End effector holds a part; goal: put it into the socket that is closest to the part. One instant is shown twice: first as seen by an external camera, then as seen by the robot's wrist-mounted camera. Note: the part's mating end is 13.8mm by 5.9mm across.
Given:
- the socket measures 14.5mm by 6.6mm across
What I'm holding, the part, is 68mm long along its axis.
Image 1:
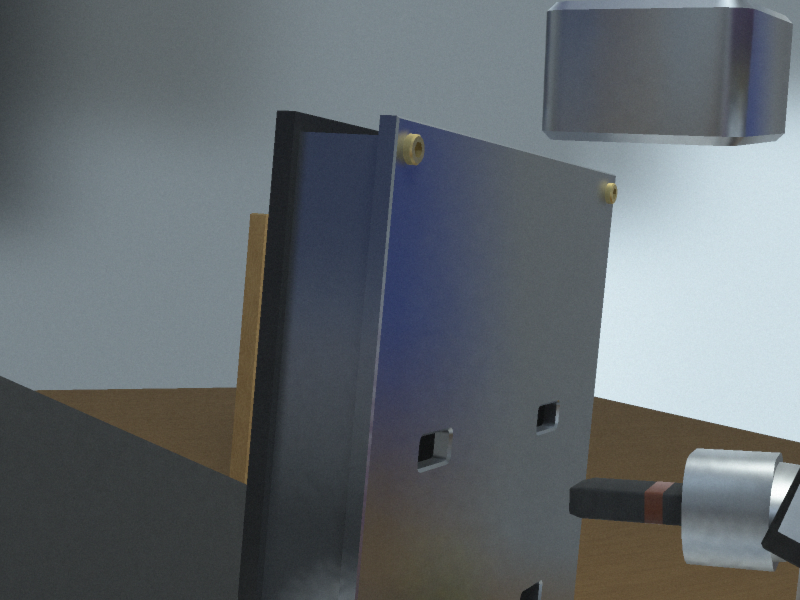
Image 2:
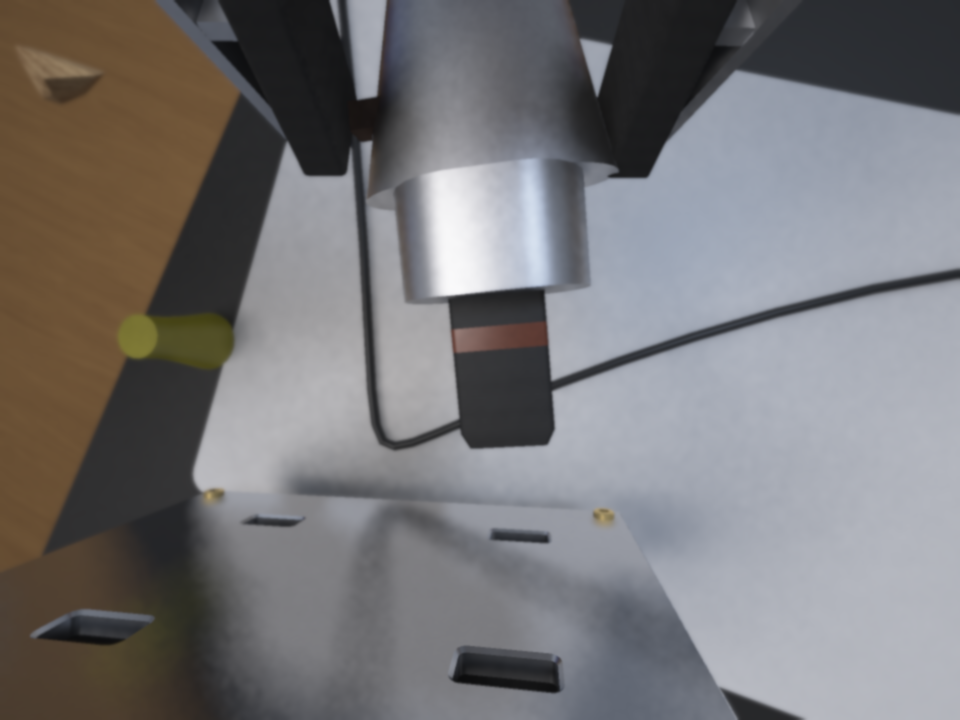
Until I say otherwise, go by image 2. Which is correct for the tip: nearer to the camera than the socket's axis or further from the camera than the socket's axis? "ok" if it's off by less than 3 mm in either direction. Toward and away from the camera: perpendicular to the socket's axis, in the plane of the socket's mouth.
Further

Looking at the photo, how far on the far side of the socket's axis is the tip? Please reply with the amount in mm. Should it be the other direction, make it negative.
4.1

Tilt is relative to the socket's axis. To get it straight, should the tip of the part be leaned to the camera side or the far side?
Lean it 5° to the camera side.

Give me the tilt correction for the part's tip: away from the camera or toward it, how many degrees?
Toward the camera, 5°

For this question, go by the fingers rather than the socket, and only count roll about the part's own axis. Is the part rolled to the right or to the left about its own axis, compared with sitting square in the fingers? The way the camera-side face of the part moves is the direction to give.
Left

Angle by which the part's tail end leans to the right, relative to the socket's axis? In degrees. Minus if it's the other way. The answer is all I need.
-5

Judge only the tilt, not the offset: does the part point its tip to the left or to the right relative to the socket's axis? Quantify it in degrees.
5° right

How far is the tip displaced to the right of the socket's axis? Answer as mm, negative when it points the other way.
0.1
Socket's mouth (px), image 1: (435, 449)
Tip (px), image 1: (576, 496)
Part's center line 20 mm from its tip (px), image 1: (682, 503)
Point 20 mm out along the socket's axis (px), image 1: (526, 466)
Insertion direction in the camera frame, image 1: [-0.88, -0.11, 0.46]
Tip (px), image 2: (509, 442)
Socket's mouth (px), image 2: (506, 667)
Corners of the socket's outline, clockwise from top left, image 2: (459, 647), (557, 656), (560, 690), (450, 679)
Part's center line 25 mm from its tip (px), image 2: (495, 274)
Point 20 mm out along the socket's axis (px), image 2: (508, 524)
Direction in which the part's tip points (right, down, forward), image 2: [0.09, 0.99, 0.08]
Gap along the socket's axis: 30.6 mm
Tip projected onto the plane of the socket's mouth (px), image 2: (507, 648)
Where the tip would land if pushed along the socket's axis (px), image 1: (434, 469)

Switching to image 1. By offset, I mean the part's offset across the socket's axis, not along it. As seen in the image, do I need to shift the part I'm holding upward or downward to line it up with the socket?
upward

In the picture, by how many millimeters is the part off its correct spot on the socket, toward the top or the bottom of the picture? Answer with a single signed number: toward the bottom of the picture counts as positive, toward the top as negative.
+4.0 mm
